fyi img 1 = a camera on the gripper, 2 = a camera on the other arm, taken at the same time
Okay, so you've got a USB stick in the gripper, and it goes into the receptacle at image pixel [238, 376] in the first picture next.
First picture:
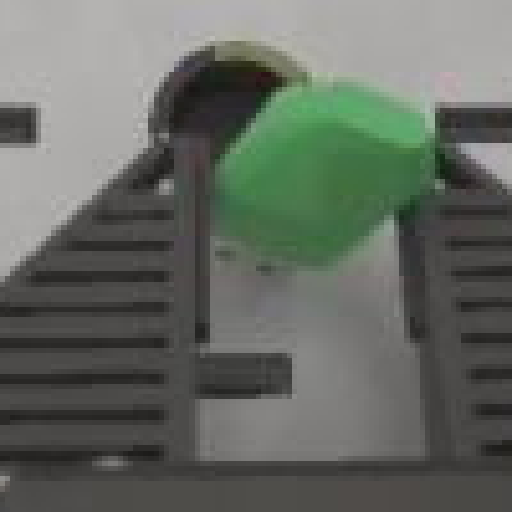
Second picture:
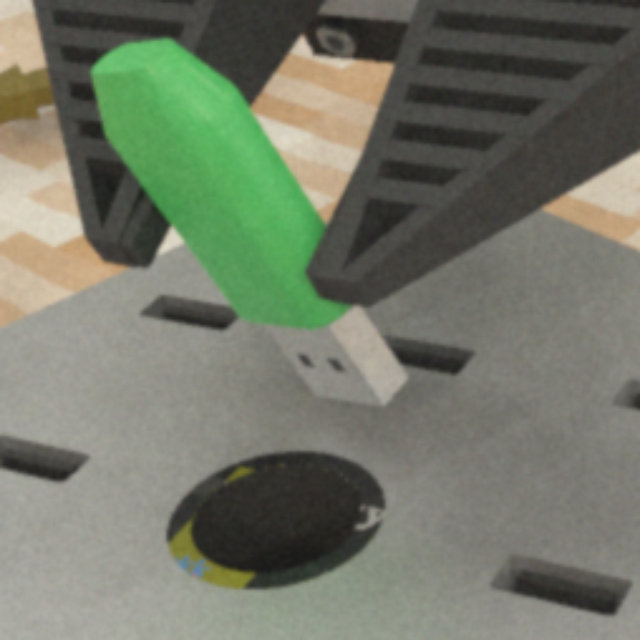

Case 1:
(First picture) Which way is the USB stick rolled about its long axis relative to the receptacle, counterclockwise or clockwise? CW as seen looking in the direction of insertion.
clockwise
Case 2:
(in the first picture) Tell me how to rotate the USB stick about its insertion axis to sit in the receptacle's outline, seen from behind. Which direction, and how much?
Counterclockwise, 16 degrees
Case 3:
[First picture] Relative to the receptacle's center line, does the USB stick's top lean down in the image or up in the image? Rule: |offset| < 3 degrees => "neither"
up
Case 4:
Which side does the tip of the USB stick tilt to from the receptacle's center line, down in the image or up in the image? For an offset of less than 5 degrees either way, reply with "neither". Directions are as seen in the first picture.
down
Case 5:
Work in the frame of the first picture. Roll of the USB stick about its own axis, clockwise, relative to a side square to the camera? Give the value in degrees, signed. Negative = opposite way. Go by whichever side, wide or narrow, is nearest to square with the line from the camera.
-27
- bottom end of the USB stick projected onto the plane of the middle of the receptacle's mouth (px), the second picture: (367, 418)
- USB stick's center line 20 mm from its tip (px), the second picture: (259, 241)
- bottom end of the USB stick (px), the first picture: (233, 261)
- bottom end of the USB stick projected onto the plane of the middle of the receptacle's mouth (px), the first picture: (233, 267)
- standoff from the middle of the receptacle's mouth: 4.0 mm
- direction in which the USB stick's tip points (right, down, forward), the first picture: [-0.34, 0.40, 0.85]
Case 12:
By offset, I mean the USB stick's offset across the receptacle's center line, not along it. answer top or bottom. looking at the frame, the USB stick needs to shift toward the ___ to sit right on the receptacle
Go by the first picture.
bottom
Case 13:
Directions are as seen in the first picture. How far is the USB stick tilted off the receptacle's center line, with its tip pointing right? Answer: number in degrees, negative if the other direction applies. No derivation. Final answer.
-19
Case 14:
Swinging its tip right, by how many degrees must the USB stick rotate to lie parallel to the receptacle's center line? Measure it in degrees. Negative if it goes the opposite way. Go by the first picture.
19
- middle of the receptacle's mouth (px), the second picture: (417, 354)
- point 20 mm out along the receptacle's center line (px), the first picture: (240, 358)
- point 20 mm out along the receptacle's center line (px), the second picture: (394, 195)
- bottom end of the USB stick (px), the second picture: (361, 387)
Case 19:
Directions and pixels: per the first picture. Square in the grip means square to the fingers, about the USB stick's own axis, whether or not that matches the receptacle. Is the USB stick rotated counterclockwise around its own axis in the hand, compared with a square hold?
no
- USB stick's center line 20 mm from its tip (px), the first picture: (295, 198)
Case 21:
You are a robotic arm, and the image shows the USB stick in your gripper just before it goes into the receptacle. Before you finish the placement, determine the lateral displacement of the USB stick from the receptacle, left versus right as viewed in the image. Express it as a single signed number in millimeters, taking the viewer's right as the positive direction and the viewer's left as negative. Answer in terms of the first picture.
-0.7 mm
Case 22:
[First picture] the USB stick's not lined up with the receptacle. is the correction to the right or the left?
to the right
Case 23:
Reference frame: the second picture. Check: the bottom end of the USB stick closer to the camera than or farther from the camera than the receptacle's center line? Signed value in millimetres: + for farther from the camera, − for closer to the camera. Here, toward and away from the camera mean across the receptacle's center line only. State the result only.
-11.3
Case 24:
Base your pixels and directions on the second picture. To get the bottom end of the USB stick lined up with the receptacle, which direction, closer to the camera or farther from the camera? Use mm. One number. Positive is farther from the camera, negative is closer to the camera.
11.3
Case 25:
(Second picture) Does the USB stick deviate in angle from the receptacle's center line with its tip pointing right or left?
right
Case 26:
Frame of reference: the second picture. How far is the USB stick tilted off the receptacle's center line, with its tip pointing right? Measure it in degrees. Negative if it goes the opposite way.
22
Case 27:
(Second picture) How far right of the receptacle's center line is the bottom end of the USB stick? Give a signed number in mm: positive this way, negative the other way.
-6.7
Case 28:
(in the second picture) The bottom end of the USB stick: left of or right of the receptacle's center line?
left
